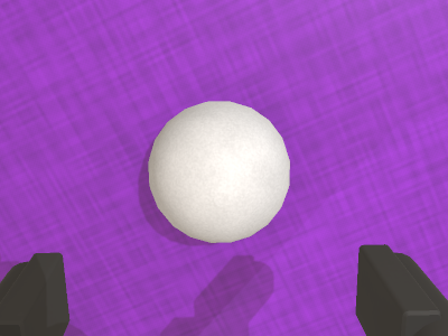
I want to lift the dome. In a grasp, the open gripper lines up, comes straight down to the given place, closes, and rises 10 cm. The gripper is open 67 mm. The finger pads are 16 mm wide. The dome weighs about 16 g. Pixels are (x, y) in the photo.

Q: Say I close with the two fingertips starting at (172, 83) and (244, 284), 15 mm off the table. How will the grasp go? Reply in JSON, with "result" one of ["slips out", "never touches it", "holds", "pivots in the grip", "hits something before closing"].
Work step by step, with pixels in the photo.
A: Way in: clear.
The fingers overlap it by 8 mm from their tips.
They meet a corner or a slope.
That's too steep for friction to hold.
Answer: {"result": "slips out"}
